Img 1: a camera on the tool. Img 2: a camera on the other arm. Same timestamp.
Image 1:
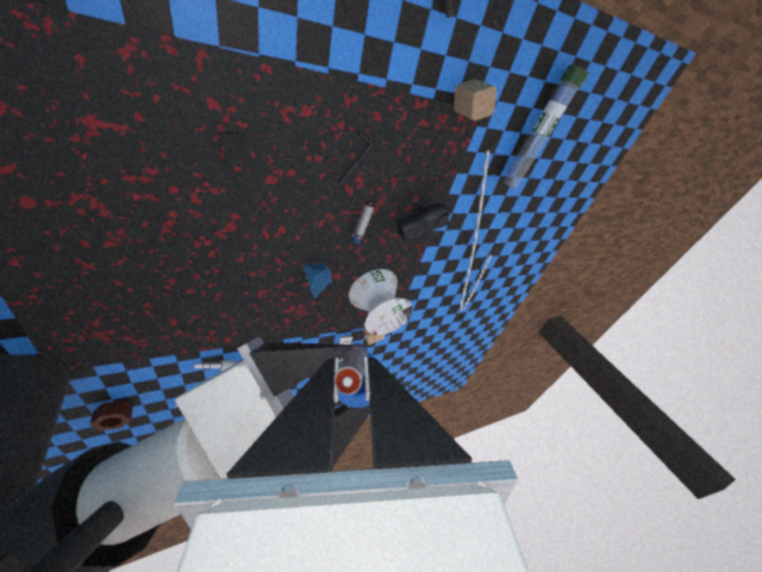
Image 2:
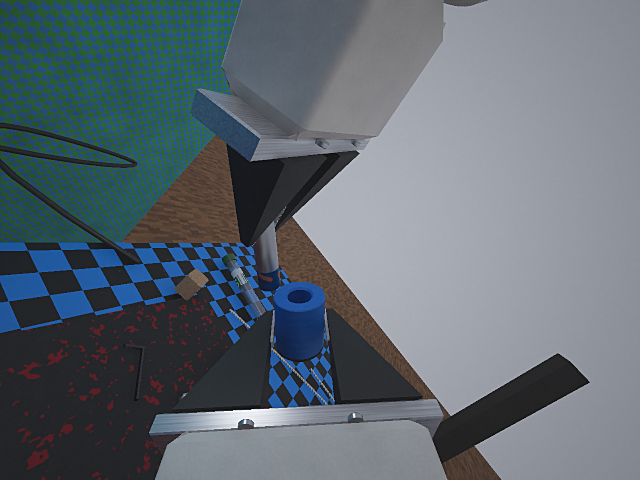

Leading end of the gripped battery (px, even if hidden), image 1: (357, 353)
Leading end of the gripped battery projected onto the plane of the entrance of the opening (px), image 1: (357, 352)
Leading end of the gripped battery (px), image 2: (269, 285)
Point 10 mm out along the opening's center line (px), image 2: (299, 276)
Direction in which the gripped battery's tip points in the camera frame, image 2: [0.03, 0.90, 0.44]
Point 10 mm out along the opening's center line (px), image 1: (357, 391)
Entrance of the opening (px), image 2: (299, 294)

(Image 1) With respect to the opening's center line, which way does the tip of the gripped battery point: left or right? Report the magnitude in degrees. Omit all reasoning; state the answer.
4.7 degrees right
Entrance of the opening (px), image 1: (357, 384)
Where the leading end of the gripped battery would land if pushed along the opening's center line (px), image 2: (269, 286)

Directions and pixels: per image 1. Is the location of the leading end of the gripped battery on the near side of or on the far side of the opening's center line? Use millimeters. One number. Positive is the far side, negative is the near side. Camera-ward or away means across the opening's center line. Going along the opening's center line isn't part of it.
-16.5

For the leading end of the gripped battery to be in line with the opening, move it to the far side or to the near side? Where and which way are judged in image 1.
Far side
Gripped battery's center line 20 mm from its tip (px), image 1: (353, 363)

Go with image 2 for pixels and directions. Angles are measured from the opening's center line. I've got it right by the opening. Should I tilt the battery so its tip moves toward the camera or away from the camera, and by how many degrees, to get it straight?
Tip toward the camera, 3.9°

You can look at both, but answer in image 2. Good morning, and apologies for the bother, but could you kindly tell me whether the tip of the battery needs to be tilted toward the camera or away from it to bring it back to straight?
Toward
